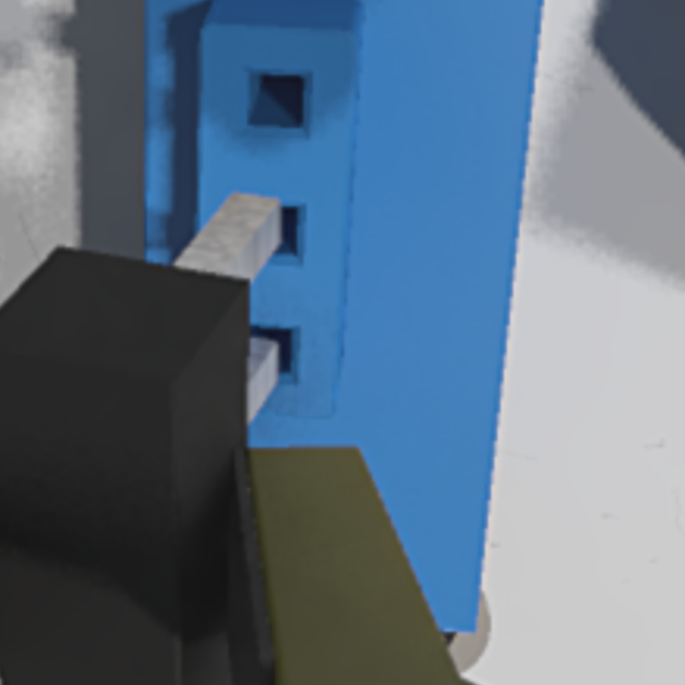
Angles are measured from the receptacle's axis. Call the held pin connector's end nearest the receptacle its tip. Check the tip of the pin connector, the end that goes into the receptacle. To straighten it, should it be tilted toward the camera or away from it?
Away from it
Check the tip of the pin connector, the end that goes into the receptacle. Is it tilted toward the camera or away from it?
Toward the camera
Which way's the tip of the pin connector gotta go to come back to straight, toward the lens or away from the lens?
Away
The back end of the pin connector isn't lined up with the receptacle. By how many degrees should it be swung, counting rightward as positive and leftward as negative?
+12.0°
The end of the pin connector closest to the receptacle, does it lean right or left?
It leans right.
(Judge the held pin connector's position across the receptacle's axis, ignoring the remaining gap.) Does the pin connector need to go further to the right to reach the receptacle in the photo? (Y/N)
N
